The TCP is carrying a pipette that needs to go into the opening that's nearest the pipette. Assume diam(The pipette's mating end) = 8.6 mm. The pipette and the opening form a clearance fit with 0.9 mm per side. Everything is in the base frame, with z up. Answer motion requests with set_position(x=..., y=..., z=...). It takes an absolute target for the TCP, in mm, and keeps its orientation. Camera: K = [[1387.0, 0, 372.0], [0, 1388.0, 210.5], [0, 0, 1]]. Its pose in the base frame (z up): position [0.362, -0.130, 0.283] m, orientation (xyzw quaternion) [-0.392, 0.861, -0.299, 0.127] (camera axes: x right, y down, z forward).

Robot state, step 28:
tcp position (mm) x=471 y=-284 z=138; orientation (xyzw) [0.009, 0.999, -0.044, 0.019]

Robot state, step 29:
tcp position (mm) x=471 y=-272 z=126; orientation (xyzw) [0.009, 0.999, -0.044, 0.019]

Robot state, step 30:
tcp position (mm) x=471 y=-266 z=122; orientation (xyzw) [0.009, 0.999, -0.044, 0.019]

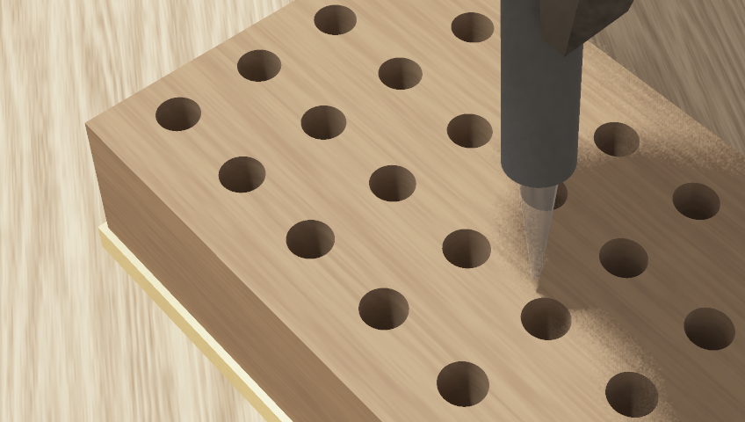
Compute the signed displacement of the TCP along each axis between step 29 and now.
x=0 y=6 z=-4

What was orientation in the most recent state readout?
[0.009, 0.999, -0.044, 0.019]

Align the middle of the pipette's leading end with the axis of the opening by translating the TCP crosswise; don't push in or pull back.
set_position(x=464, y=-263, z=122)
